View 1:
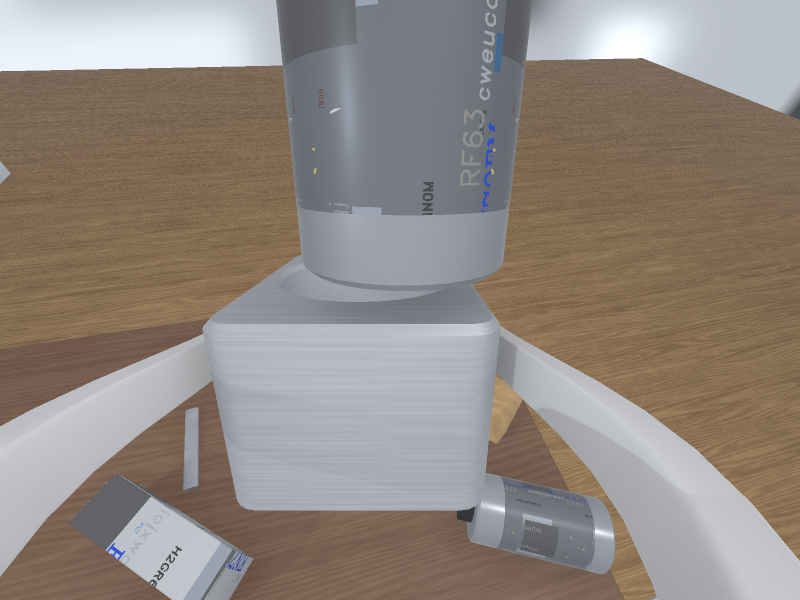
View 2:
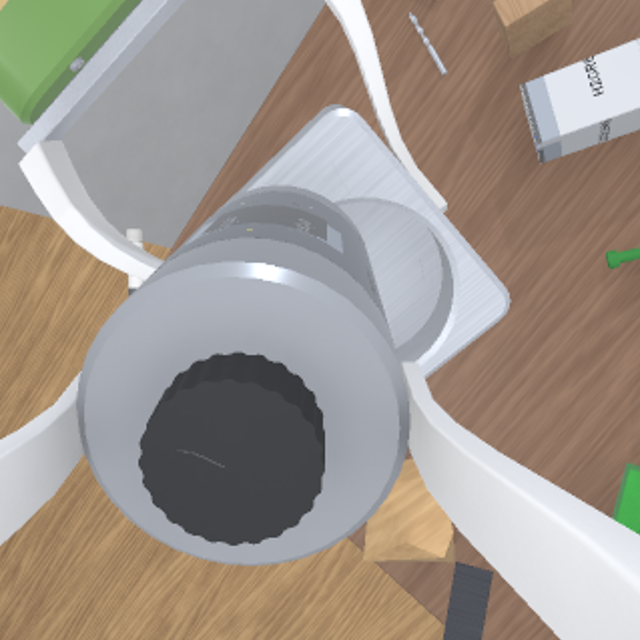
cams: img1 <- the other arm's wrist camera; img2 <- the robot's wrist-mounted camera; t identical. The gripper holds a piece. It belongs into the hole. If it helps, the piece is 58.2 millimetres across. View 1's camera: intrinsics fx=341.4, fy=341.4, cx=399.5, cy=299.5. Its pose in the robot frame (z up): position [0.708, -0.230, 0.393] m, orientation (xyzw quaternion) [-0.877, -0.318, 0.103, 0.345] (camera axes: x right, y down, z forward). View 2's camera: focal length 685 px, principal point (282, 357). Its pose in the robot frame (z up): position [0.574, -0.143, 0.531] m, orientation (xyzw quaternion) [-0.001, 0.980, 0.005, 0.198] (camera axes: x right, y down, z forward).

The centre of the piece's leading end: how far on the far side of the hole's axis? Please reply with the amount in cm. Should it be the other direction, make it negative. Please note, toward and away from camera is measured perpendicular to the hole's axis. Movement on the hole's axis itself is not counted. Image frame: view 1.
-2.67
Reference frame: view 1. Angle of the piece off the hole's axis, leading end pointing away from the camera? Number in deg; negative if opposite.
+2
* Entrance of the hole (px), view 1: (367, 273)
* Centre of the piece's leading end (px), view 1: (402, 261)
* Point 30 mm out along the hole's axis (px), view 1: (365, 191)
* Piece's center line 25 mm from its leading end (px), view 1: (402, 173)
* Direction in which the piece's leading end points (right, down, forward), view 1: [0.00, 0.94, 0.35]
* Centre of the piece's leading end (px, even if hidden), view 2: (280, 275)
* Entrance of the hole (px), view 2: (360, 297)
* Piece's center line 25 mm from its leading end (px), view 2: (275, 295)
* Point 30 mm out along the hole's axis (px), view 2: (368, 325)
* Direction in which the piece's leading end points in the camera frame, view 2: [0.06, -0.35, 0.94]
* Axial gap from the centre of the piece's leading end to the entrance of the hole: 1.01 cm
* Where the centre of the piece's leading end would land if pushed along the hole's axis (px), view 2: (281, 267)
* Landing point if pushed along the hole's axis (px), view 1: (402, 293)
